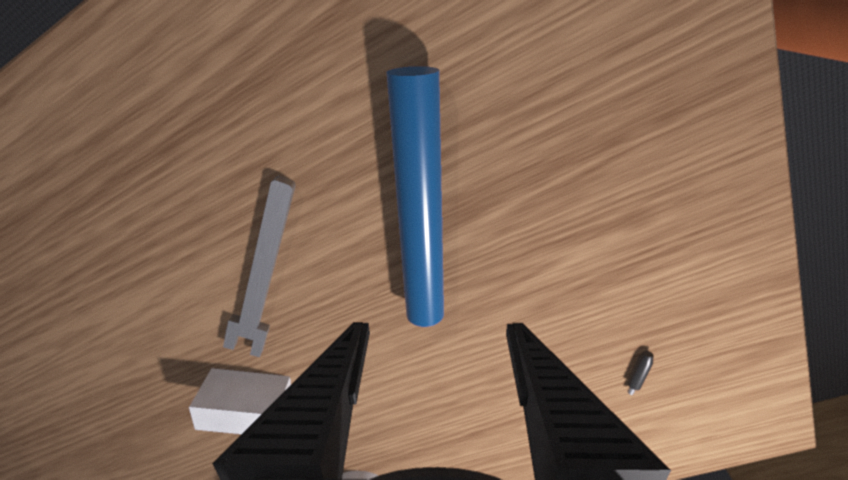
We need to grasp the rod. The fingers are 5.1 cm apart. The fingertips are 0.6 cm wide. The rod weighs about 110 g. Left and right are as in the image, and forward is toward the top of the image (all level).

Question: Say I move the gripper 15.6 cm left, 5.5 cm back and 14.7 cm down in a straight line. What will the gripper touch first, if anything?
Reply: The wrench
